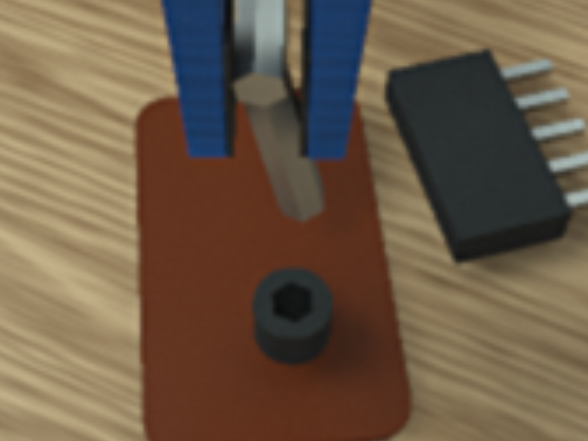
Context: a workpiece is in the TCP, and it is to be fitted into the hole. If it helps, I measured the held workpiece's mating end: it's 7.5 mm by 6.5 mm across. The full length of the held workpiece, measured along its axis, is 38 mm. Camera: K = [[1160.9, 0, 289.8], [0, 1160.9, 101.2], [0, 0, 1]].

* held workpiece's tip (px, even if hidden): (303, 202)
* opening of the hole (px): (292, 302)
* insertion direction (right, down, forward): [-0.01, 0.62, 0.79]
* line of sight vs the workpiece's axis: 33°
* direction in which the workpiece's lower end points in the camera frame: [0.17, 0.59, 0.79]
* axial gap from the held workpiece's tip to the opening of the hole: 24.5 mm
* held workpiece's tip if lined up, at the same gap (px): (295, 224)
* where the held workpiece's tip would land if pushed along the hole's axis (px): (299, 281)

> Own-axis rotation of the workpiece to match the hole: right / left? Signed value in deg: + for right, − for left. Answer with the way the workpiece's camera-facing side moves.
7

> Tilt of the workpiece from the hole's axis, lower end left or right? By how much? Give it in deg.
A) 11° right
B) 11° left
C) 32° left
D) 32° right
A

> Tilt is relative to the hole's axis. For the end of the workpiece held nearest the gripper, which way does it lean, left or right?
left

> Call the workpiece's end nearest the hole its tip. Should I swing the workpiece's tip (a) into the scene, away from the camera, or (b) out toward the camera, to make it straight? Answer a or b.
b

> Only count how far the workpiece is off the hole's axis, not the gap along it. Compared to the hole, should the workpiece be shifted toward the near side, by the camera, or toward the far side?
Toward the near side, 4.0 mm.

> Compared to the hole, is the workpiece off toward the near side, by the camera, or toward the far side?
Toward the far side, 4.0 mm.
